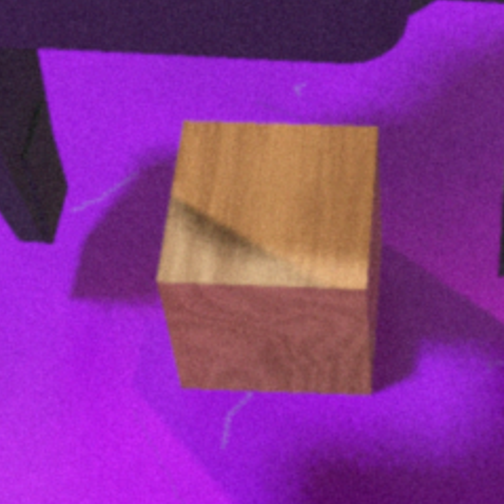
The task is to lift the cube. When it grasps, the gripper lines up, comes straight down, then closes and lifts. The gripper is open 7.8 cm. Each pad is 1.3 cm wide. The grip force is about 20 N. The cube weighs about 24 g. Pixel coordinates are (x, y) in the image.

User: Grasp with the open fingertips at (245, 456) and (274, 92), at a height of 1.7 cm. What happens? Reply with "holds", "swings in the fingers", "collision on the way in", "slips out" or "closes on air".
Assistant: holds
